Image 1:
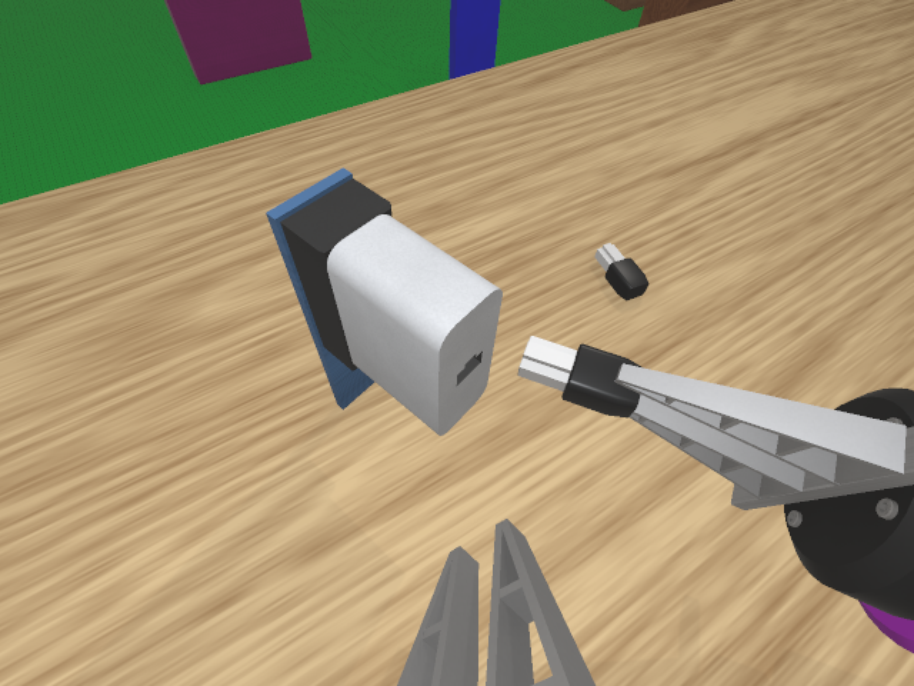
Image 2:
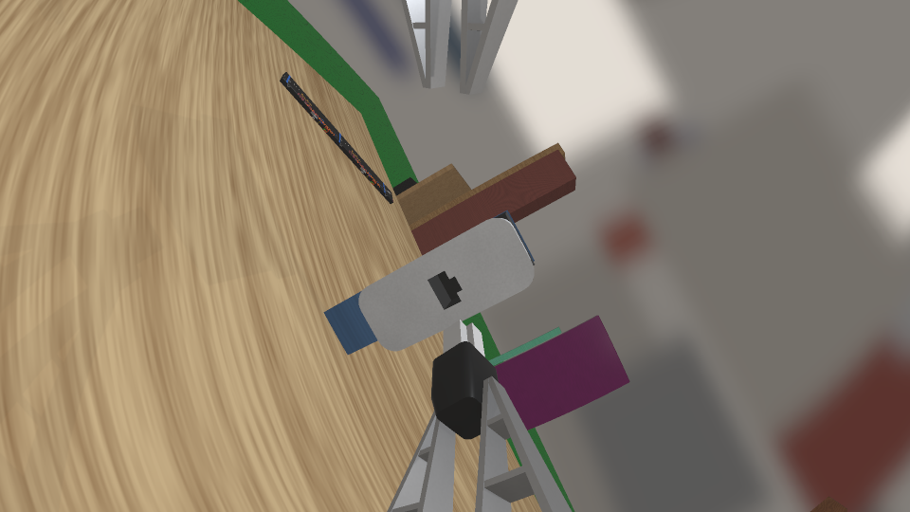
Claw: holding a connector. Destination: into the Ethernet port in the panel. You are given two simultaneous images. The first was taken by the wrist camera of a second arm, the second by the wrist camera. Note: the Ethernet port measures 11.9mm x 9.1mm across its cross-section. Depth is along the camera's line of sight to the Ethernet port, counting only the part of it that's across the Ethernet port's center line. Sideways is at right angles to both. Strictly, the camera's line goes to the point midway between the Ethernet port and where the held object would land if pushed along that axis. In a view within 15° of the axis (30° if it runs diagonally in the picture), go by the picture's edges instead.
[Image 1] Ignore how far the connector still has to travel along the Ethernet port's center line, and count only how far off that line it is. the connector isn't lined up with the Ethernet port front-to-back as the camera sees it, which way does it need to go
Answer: forward, toward the camera
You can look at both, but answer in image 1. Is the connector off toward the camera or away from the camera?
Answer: away from the camera
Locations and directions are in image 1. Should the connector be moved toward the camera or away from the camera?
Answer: toward the camera
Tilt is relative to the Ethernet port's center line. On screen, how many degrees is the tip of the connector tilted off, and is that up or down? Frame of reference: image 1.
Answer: 17°, down
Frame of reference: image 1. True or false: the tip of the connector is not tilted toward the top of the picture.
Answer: True
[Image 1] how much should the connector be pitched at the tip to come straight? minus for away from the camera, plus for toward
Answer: -9°
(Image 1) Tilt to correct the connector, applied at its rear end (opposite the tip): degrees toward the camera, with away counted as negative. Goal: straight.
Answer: 9°
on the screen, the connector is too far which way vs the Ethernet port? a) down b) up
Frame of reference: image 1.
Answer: b
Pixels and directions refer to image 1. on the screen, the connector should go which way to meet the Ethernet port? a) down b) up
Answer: a
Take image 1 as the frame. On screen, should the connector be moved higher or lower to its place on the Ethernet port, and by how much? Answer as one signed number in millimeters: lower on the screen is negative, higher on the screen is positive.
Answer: -13 mm
